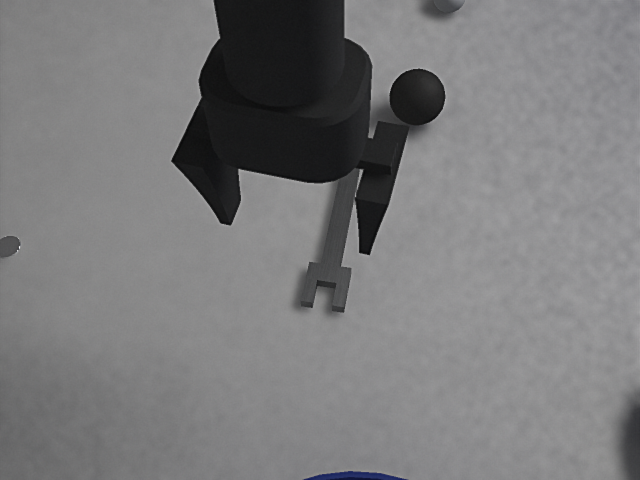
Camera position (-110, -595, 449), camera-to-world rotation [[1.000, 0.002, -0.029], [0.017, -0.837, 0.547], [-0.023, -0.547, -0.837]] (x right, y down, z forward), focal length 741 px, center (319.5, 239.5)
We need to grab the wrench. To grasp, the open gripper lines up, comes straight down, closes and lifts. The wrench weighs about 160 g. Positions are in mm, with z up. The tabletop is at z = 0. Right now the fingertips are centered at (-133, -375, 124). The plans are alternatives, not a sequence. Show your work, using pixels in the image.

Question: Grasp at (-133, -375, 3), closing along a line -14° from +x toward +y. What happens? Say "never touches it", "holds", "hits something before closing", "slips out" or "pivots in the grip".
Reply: Open fingertips: (257, 316) and (358, 340)
Their height above the table: 3 mm
Way in: clear.
Between the pads: nothing. They close 8 mm to the side of it.
Answer: never touches it

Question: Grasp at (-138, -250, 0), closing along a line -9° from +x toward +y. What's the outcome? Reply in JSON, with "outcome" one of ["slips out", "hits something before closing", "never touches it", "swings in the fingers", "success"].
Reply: Open fingertips: (260, 177) and (350, 188)
Their height above the table: 0 mm
Way in: a finger hits the wrench at (357, 175).
Answer: {"outcome": "hits something before closing"}

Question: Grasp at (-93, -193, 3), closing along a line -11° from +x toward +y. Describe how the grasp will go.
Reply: Open fingertips: (320, 118) and (406, 130)
Their height above the table: 3 mm
Way in: a finger hits the ball at (419, 89).
Answer: A finger hits the ball on the way in.
